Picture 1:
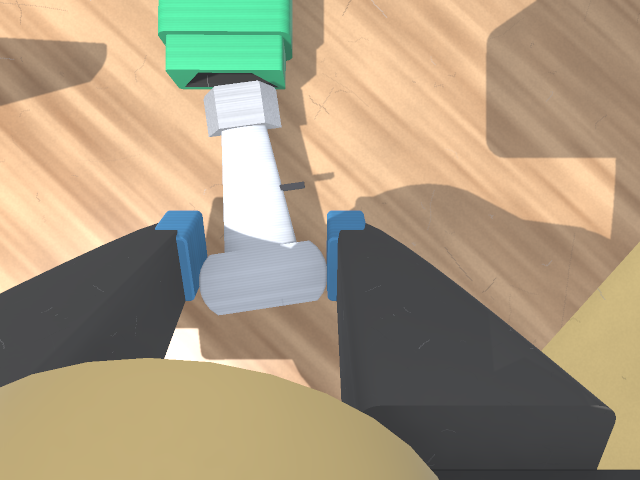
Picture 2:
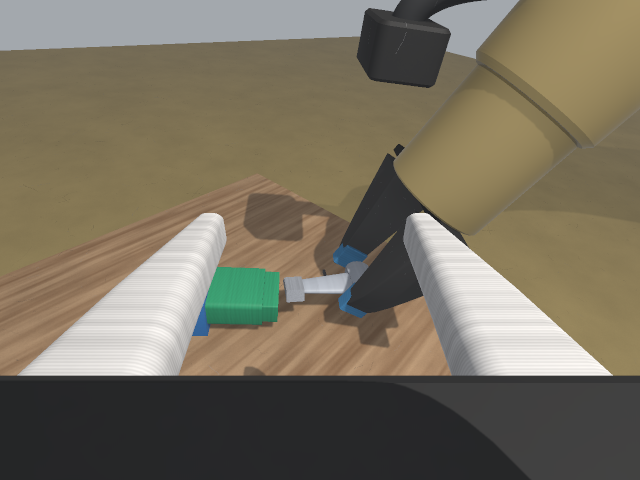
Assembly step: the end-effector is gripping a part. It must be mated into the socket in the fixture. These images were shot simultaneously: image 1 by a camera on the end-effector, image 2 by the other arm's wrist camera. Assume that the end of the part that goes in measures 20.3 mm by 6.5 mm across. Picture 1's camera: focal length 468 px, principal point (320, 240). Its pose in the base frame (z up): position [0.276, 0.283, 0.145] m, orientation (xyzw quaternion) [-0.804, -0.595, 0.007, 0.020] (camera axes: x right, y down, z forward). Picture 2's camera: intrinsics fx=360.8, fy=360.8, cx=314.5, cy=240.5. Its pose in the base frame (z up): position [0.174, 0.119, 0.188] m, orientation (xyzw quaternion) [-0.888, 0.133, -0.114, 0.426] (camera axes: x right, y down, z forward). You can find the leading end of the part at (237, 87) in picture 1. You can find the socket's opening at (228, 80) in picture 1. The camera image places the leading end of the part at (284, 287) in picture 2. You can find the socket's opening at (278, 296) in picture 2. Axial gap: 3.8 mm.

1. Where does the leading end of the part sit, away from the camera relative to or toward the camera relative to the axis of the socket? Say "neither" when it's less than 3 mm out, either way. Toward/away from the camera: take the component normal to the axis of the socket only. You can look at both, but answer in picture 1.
Toward
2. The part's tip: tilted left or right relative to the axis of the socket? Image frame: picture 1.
Left
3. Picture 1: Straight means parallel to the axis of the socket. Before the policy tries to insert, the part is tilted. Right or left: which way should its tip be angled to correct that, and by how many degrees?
Right, 8 degrees
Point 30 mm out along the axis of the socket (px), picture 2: (324, 297)
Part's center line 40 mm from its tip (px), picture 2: (344, 283)
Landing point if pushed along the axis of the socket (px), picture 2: (279, 287)
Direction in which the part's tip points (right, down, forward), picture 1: [-0.15, -0.99, 0.03]
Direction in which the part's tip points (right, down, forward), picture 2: [-0.98, 0.04, -0.21]
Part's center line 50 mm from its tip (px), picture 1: (264, 270)
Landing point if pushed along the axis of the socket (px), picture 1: (237, 73)
